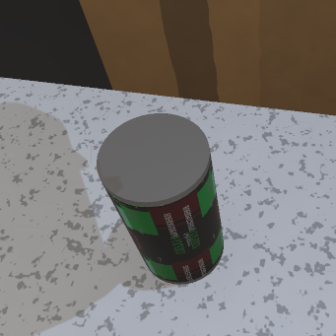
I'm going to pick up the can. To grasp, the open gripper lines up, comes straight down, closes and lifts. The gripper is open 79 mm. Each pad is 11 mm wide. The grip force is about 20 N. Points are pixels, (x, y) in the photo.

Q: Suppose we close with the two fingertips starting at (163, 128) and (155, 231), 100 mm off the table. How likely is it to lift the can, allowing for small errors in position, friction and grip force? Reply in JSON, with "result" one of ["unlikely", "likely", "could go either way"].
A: {"result": "likely"}
